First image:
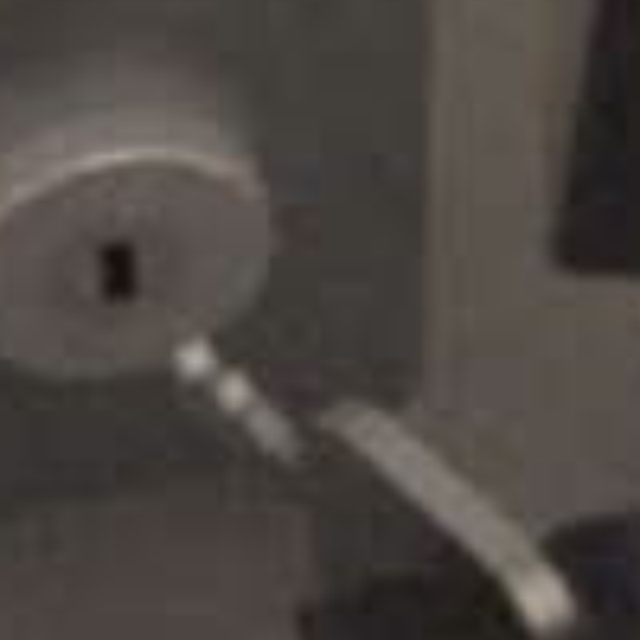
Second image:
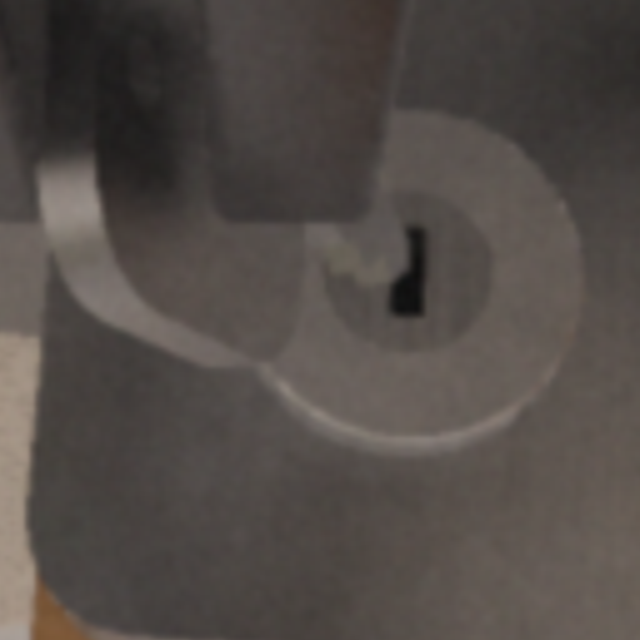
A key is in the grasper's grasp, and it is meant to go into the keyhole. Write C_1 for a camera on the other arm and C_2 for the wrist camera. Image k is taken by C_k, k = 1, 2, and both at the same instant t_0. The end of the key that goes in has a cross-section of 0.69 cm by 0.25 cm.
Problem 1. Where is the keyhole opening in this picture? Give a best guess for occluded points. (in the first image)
(118, 271)
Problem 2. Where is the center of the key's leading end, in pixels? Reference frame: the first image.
(168, 347)
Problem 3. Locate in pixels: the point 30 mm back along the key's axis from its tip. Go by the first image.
(420, 576)
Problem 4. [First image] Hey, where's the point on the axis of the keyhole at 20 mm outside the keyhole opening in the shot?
(173, 455)
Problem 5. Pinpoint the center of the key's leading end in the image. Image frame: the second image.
(391, 256)
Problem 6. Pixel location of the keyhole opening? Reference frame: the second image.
(408, 271)
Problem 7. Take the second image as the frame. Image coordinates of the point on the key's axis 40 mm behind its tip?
(118, 78)
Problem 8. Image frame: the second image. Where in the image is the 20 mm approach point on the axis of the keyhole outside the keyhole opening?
(427, 195)
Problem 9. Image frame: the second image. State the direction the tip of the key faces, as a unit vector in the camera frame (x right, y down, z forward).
[0.45, 0.27, 0.85]
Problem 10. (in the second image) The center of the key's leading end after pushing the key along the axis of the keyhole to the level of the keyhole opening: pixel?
(383, 293)
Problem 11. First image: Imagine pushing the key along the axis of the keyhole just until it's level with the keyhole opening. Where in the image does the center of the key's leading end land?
(138, 251)
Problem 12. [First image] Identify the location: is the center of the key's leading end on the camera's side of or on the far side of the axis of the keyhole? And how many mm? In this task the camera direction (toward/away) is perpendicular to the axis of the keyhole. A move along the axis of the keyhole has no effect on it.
Camera's side, 1.6 mm
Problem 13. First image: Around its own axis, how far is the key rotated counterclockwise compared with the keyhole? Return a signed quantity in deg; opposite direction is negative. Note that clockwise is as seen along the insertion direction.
4
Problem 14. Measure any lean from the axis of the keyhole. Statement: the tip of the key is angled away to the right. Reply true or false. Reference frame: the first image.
false
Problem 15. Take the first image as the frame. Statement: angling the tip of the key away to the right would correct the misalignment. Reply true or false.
true
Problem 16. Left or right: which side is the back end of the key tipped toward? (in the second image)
Left
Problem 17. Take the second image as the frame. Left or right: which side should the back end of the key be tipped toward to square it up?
Right
